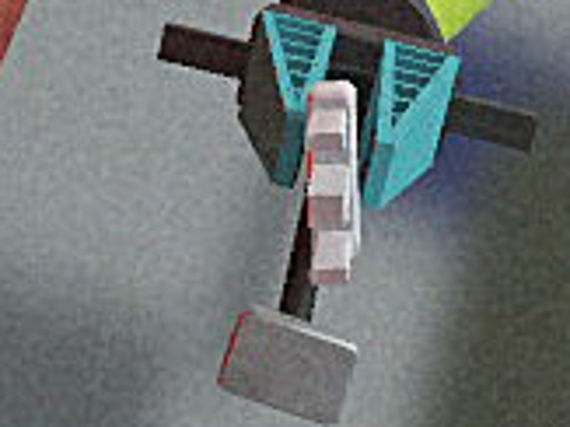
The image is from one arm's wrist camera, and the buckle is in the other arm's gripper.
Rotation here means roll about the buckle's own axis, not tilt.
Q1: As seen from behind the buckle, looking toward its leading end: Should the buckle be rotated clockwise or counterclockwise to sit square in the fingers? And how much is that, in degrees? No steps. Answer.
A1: 16° counterclockwise

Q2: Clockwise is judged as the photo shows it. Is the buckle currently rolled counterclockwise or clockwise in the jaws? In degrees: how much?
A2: 16° counterclockwise
